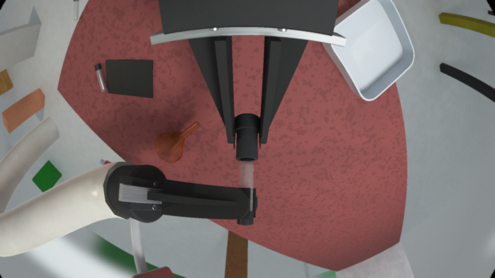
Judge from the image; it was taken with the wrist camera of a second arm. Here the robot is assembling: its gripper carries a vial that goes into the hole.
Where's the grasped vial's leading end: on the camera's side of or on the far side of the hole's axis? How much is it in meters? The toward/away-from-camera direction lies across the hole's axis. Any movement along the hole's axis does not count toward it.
Hard to tell from this view: somewhere between 0.009 m to the camera's side and 0.007 m to the far side. I'd look again from closer, or from another side.

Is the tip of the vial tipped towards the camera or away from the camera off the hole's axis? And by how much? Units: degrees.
2 deg towards

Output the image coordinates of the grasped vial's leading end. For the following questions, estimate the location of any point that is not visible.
(246, 159)

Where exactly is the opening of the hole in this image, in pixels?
(246, 159)

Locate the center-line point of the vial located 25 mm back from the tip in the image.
(246, 191)

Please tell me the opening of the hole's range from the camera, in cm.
13.6 cm

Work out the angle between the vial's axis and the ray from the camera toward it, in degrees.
80

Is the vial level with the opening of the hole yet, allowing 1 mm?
Yes

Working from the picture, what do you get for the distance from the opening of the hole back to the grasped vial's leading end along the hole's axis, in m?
0.000

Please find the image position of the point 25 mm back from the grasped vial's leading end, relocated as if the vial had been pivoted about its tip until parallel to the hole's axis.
(246, 191)
